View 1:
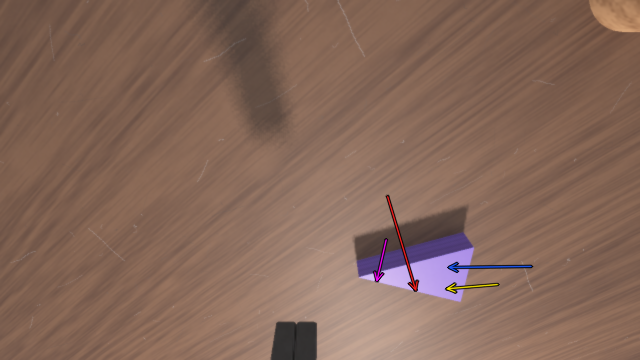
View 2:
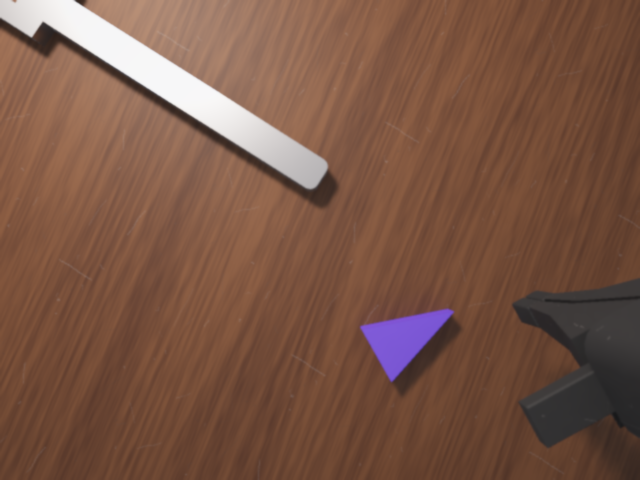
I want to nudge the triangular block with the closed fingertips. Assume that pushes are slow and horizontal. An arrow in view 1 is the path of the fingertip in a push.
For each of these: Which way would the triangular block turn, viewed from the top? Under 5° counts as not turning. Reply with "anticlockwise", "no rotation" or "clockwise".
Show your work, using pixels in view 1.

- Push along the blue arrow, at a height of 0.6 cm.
Center of mass: [426, 267]
Path: [531, 266] to [449, 267]
The line of the push goes through the center of mass.
That leaves almost no lever to turn it.
Answer: no rotation
